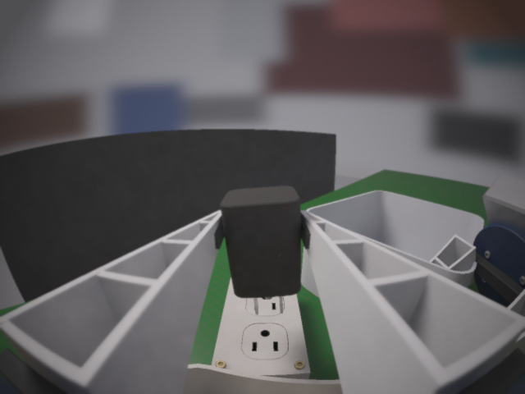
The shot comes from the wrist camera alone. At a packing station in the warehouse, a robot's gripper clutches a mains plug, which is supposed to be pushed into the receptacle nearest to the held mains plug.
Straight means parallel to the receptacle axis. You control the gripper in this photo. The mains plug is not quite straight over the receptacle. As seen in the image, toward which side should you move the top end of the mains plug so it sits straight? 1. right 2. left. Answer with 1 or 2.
1
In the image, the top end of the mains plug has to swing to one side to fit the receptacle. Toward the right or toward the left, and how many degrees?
Toward the right, 3°
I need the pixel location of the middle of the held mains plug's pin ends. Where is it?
[268, 304]
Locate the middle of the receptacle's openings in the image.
[265, 340]
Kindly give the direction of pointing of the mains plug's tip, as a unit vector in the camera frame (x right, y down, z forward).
[0.07, 0.96, 0.26]
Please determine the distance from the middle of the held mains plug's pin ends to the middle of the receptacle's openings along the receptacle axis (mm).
30.6 mm
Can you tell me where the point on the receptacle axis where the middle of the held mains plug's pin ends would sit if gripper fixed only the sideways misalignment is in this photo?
[264, 306]
